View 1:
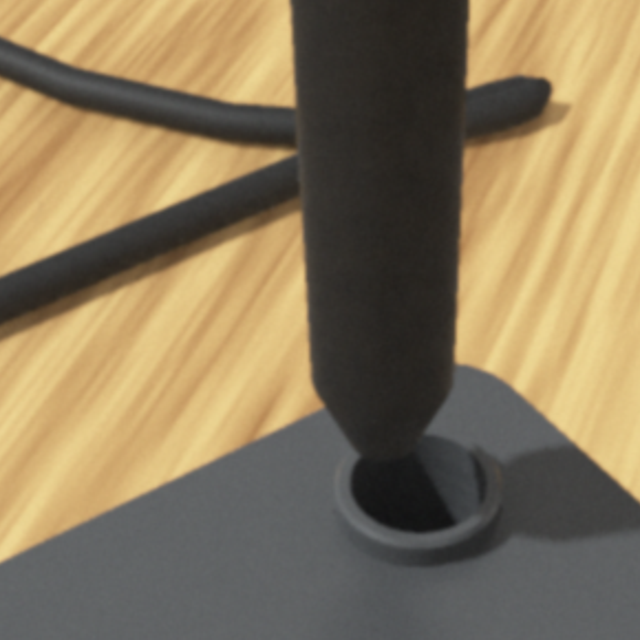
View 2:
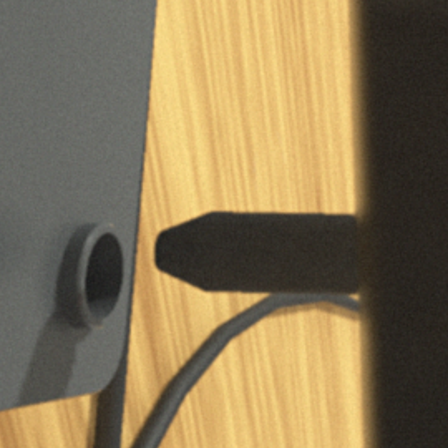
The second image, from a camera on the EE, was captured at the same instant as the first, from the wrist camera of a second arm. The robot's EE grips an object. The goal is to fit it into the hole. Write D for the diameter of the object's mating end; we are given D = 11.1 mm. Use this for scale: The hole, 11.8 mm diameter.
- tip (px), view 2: (161, 250)
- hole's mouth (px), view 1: (418, 482)
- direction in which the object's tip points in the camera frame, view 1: [-0.06, 0.63, 0.77]
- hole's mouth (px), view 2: (105, 275)
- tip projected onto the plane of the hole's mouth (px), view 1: (383, 498)
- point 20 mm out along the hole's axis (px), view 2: (250, 278)
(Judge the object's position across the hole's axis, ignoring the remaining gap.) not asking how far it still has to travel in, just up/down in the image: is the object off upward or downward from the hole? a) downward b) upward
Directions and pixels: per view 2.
b
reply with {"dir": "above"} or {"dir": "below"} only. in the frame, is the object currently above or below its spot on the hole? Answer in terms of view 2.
{"dir": "above"}
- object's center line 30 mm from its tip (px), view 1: (381, 107)
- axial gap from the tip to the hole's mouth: 7.4 mm
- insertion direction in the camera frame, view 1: [-0.06, 0.63, 0.77]
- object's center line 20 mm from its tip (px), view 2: (306, 253)
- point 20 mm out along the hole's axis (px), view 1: (422, 297)
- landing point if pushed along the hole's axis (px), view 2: (108, 249)
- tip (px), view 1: (383, 436)
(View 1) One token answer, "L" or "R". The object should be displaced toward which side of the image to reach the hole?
R
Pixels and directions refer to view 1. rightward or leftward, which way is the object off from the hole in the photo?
leftward
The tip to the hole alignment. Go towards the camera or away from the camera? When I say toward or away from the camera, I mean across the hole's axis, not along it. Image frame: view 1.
away
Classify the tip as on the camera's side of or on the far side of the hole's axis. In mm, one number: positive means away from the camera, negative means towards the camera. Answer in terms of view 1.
-2.0
